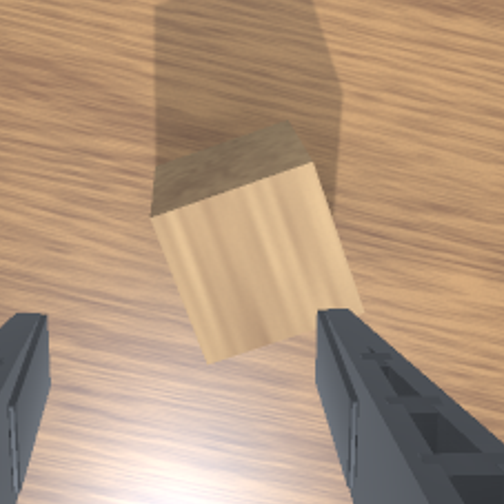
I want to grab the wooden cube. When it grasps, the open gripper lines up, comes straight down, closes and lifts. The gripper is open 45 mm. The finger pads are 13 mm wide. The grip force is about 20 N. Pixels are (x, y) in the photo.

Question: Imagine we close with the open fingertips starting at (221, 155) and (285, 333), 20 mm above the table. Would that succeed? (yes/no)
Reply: yes
